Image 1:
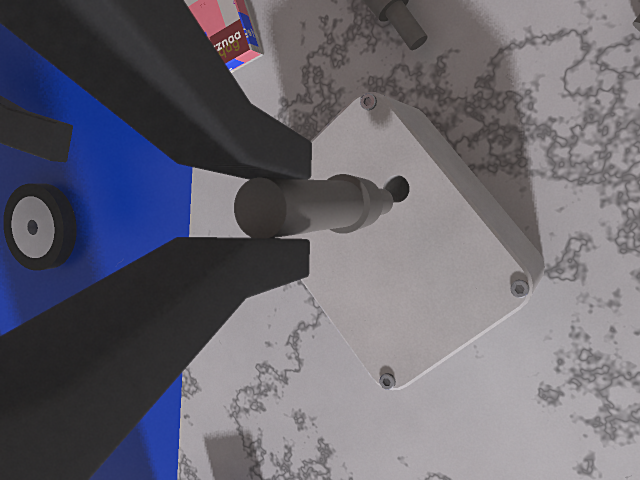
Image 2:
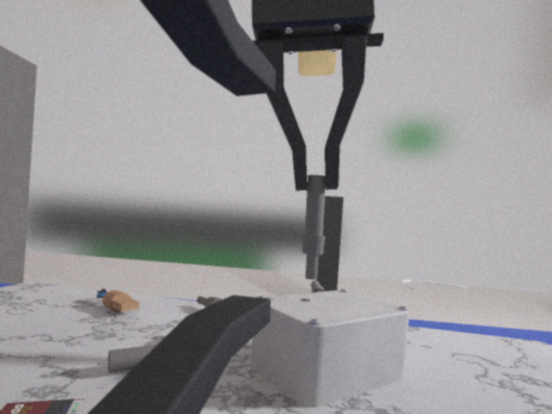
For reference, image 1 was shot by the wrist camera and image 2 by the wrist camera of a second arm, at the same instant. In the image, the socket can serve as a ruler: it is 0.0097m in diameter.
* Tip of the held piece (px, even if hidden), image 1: (381, 201)
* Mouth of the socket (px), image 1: (396, 188)
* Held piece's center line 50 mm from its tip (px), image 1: (311, 205)
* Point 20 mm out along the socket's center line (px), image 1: (376, 189)
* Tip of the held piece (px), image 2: (310, 278)
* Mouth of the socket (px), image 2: (304, 299)
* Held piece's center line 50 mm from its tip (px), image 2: (314, 209)
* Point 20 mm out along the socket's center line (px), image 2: (305, 272)
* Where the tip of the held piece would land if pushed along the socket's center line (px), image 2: (309, 300)
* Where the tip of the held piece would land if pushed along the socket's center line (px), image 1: (396, 200)

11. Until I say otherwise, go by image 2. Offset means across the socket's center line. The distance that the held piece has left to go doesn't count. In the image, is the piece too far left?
No

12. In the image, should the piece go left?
Yes

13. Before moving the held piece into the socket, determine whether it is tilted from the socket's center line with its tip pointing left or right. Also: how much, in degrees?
Right, 1 deg

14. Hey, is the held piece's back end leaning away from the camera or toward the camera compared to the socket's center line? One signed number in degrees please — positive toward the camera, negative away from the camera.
1
